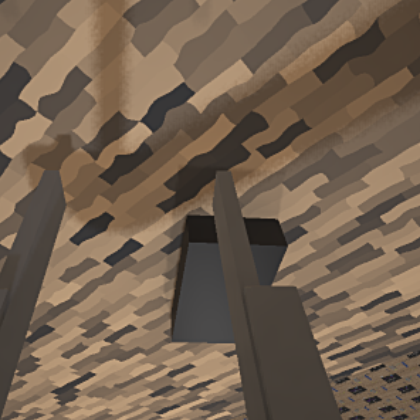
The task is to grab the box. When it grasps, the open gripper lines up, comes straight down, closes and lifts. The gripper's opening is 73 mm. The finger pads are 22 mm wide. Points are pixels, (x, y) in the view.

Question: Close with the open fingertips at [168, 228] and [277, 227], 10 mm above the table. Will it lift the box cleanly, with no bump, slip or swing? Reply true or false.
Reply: false
